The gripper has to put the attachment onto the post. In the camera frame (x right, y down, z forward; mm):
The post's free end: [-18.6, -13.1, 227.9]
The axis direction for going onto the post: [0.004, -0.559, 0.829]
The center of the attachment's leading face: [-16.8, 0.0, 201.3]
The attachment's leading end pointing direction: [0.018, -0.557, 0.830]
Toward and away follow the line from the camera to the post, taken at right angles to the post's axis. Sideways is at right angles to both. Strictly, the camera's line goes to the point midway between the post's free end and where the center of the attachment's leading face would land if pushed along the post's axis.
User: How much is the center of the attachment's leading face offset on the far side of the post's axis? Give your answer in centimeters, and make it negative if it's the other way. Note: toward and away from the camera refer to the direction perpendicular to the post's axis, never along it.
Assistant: -0.4

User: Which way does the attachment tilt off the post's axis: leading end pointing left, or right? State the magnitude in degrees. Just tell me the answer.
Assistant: 0.8° right

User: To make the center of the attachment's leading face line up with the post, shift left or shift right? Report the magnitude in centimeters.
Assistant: 0.1 cm left

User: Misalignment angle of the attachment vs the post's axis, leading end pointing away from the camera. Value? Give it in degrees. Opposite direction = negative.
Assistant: 0.0
